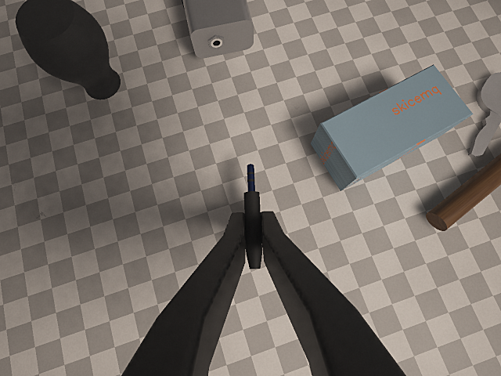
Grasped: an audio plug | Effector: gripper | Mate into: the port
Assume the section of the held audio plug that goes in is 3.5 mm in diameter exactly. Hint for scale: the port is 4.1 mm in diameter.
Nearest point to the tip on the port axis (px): (246, 169)
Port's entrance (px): (216, 43)
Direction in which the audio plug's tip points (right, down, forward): [-0.04, -0.97, 0.23]
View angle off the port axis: 49 deg
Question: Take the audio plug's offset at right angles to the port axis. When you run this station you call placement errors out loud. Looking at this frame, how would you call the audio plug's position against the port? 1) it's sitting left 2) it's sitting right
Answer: 2
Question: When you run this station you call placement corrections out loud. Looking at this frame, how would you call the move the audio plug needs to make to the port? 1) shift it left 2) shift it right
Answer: 1
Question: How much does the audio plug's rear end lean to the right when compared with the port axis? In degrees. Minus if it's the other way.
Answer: -11
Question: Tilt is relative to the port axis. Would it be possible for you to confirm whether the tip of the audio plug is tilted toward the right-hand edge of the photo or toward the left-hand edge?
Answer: It is tilted toward the right-hand edge.
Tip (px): (250, 164)
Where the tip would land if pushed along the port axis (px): (219, 35)
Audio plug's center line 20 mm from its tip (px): (252, 205)
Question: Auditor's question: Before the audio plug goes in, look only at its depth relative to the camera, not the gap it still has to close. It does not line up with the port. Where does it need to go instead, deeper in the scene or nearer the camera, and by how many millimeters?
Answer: Deeper in the scene, 5.2 mm
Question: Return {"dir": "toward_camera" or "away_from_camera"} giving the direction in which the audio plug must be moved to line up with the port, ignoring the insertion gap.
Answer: {"dir": "away_from_camera"}
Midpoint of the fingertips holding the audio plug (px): (253, 225)
